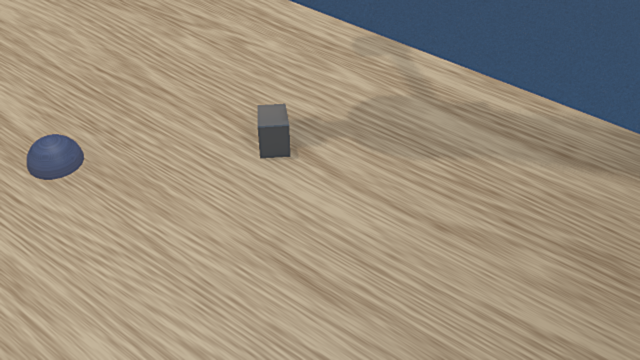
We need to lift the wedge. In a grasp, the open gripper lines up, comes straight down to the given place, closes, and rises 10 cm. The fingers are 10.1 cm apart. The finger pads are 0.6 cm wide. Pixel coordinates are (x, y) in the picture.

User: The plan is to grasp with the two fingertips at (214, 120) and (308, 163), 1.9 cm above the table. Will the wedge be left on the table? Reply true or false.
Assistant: true
